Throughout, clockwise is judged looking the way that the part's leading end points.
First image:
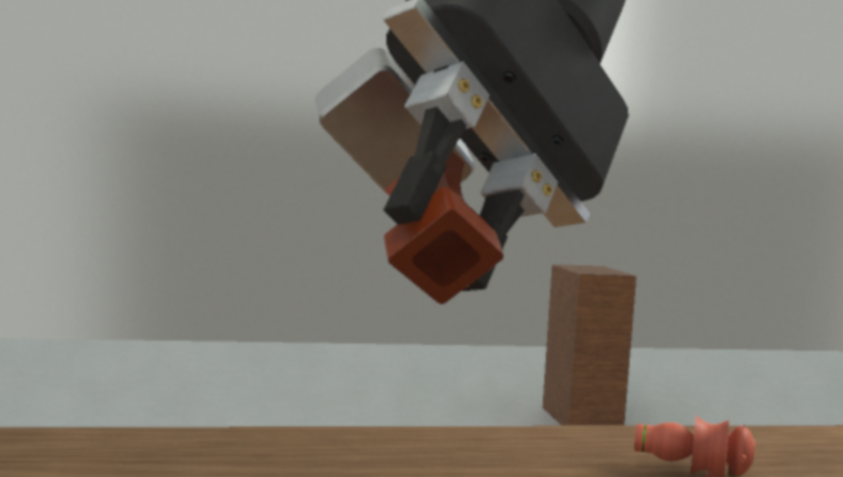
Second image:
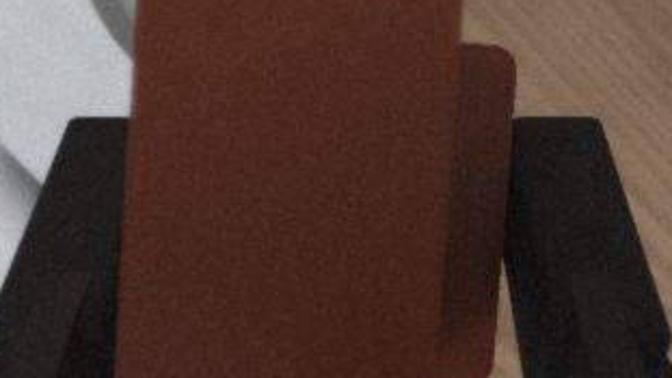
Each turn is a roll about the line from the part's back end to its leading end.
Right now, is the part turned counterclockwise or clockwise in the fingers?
clockwise
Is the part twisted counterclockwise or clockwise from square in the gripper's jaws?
clockwise
